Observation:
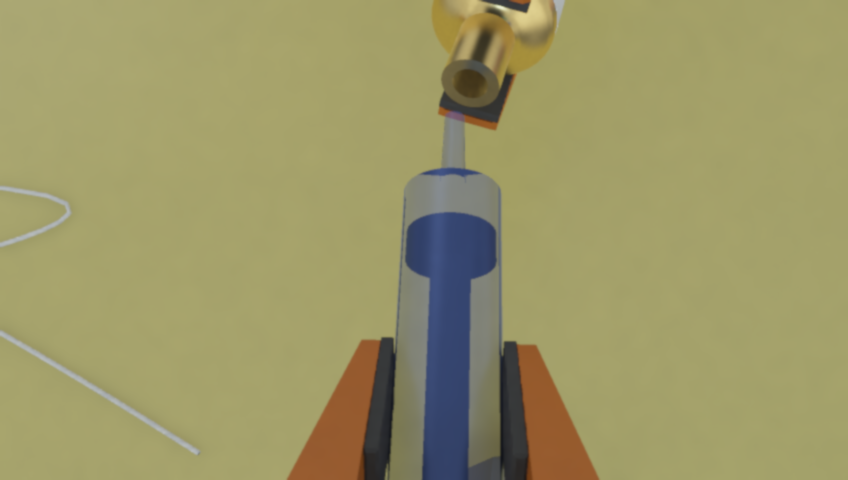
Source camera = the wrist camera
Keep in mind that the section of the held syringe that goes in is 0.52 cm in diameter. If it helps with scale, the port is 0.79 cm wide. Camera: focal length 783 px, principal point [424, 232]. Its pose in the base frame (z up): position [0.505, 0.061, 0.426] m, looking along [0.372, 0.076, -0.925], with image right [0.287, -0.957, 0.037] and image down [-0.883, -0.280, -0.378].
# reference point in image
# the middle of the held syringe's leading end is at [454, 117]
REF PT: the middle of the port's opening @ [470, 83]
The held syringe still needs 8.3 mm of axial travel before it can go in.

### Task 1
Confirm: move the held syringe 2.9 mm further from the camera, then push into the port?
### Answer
No. That move goes the wrong way. Swing the held syringe's back end 15° to the left and 8° nearer to the camera, pivoting on its tip. Shift the held syringe 2.9 mm nearer to the camera. Then push it straight in.
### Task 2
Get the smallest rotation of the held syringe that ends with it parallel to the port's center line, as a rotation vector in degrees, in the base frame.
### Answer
[-4, 10, -14]
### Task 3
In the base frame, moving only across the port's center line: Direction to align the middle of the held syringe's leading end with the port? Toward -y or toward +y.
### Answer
-y
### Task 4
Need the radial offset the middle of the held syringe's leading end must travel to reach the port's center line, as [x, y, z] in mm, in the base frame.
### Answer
[0.8, -1.0, 2.7]
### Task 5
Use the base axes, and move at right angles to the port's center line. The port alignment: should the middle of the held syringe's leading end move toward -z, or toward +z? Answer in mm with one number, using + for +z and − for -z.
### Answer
2.7
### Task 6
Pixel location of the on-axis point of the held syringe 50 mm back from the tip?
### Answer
[448, 340]
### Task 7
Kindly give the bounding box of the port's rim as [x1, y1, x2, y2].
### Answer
[452, 69, 487, 98]
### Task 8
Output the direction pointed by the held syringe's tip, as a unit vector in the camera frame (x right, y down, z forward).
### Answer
[0.04, -0.88, 0.47]
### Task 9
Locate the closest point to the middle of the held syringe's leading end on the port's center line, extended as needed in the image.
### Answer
[460, 108]
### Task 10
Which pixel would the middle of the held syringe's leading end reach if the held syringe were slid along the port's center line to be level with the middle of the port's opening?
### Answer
[463, 92]
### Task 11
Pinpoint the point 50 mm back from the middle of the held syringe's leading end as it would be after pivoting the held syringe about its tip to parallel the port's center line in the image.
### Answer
[384, 306]
